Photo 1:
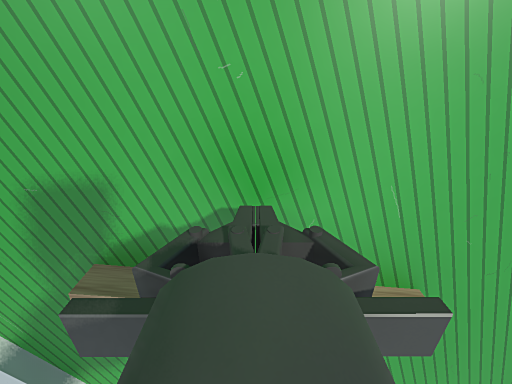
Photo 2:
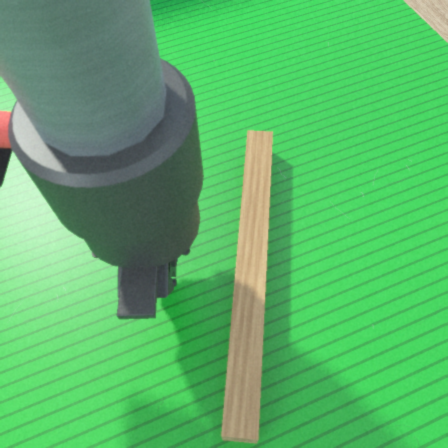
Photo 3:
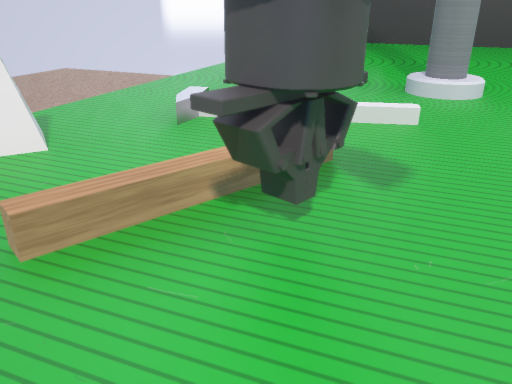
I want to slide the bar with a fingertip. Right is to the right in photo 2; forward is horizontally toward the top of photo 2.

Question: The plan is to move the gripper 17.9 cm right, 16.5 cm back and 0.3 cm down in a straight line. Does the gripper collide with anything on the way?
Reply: Yes.
